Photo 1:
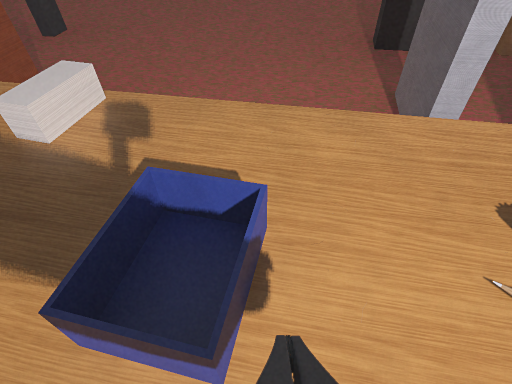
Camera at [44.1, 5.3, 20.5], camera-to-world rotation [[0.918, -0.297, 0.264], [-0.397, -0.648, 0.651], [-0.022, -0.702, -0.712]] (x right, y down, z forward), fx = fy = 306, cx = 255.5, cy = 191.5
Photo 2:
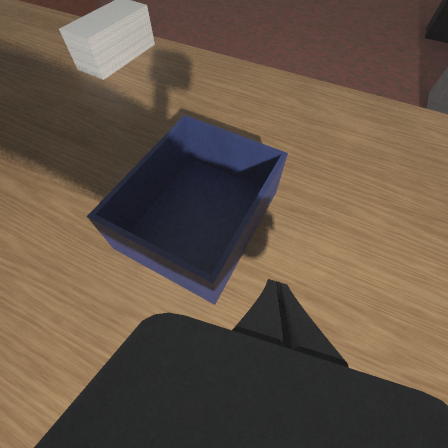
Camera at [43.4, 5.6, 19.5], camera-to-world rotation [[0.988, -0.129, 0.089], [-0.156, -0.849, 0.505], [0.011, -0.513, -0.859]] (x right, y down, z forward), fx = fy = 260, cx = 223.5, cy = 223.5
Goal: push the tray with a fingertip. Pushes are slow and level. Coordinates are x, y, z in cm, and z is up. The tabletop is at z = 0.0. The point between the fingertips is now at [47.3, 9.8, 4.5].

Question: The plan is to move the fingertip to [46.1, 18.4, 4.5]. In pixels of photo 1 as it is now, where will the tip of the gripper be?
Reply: [211, 224]

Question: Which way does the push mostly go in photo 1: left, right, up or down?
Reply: up

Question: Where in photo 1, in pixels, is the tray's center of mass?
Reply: [181, 264]

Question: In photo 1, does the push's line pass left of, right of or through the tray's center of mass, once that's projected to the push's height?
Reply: Right of it

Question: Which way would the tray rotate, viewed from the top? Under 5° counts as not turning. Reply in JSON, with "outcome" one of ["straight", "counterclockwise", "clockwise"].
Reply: {"outcome": "counterclockwise"}
